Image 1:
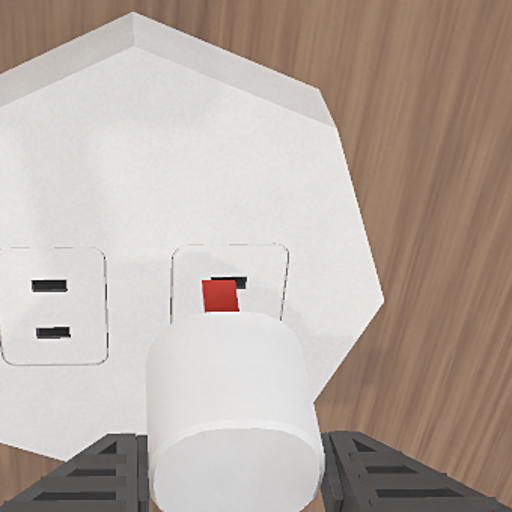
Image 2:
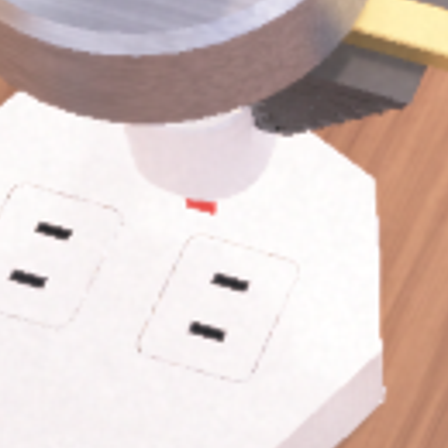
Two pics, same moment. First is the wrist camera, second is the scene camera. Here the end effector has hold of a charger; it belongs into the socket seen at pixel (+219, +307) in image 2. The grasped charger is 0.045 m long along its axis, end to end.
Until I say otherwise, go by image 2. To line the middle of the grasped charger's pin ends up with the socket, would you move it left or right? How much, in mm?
Left, 2.8 mm

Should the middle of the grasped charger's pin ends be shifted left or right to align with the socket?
Left

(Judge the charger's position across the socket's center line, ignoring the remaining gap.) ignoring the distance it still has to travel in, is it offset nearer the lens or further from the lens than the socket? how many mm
further from the lens, 15.4 mm

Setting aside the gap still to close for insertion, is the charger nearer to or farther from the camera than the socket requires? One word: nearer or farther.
farther

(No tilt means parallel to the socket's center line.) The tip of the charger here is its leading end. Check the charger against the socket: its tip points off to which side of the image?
Right

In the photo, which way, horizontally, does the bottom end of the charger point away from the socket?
Right

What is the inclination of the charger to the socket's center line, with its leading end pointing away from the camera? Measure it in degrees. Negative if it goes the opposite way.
4

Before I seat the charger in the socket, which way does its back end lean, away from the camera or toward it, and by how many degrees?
Toward the camera, by 4 degrees.
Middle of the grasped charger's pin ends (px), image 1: [215, 308]
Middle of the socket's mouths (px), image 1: [226, 307]
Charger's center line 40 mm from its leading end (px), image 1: [233, 458]
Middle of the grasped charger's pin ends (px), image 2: [214, 184]
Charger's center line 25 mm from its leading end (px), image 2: [200, 123]
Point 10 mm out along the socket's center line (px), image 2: [215, 282]
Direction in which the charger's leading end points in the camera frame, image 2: [-0.05, 0.51, 0.86]
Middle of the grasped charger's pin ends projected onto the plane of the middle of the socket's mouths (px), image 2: [223, 244]
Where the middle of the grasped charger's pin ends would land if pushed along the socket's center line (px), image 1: [207, 249]

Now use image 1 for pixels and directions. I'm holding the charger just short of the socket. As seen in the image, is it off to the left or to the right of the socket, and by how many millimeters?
To the left, 2.3 mm

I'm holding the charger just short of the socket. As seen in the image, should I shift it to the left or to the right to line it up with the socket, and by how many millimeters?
To the right, 2.3 mm
